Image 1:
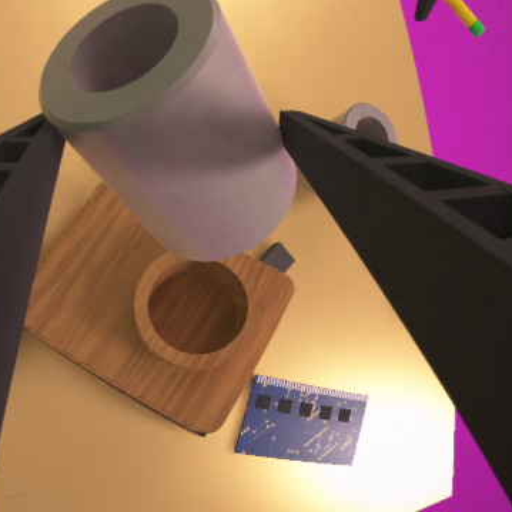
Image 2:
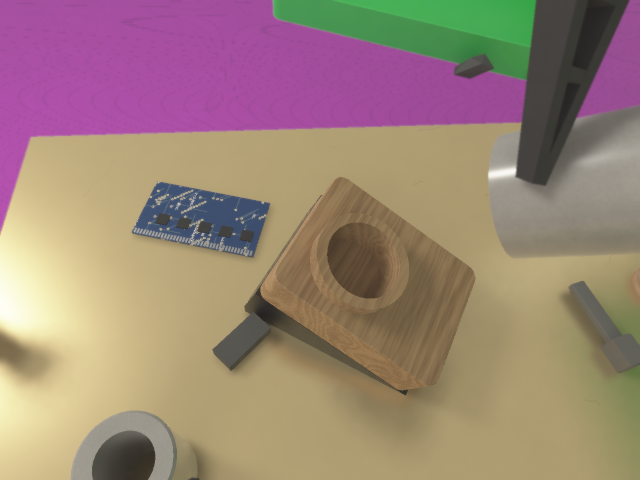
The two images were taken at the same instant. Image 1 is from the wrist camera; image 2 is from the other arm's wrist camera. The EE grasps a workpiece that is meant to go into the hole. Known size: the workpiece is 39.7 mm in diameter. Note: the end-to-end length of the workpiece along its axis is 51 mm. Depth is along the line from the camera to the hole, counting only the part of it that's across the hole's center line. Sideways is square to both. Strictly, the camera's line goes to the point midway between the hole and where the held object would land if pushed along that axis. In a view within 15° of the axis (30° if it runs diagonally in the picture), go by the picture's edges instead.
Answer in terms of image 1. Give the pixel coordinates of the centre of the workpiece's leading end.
(219, 189)

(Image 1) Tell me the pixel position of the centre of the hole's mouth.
(198, 305)

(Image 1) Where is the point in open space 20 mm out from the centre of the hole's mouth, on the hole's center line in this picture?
(205, 294)

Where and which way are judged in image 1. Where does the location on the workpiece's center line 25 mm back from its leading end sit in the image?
(179, 129)

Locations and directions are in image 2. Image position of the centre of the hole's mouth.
(364, 259)

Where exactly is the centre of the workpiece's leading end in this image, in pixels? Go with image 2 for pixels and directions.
(511, 196)

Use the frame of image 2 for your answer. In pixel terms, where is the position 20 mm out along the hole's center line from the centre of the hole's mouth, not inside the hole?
(383, 244)

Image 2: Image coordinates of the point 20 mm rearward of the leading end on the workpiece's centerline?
(583, 187)

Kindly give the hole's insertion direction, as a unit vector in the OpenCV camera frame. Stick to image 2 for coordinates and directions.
[-0.35, 0.37, 0.86]

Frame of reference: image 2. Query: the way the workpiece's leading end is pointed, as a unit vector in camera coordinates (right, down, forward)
[-0.76, 0.07, 0.65]

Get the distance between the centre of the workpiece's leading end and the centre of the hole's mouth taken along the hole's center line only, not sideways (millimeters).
92.2 mm

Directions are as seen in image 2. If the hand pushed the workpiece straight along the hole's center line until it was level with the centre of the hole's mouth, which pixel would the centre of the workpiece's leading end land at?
(378, 281)

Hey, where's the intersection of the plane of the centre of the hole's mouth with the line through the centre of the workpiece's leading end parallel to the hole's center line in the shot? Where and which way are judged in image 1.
(181, 279)

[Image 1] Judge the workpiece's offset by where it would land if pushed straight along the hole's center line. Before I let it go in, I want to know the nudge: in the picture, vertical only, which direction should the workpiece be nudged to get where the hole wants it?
Down

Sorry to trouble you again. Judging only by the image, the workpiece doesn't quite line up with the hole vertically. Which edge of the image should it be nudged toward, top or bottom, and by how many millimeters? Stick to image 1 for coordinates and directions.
Bottom, 10.8 mm

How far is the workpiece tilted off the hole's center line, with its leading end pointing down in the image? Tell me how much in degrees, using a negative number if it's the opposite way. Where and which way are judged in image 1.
12.5

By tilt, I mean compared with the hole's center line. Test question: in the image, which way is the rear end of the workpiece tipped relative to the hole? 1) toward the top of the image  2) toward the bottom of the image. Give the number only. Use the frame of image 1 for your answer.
1

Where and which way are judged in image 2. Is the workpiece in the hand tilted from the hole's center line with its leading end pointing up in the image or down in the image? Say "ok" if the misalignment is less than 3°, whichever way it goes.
up

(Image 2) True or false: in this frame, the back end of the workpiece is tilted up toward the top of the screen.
False
